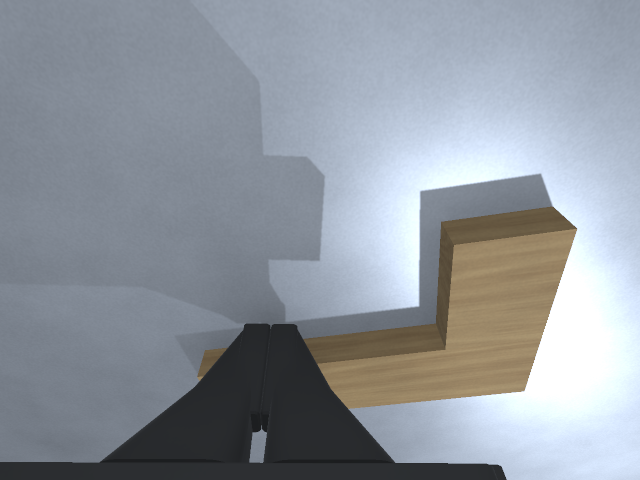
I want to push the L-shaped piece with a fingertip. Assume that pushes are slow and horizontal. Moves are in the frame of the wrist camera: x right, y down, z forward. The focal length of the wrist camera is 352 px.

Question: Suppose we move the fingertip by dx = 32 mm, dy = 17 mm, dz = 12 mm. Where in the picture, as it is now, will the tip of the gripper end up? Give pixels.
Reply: (365, 370)

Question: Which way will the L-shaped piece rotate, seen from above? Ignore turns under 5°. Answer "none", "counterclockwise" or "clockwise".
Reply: counterclockwise

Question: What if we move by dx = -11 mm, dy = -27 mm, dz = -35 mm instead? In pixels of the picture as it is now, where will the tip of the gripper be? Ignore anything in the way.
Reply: (197, 253)

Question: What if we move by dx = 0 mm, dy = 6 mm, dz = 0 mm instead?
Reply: (271, 351)

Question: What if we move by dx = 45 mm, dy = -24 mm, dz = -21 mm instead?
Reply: (437, 262)

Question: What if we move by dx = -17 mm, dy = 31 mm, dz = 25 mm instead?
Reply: (236, 394)
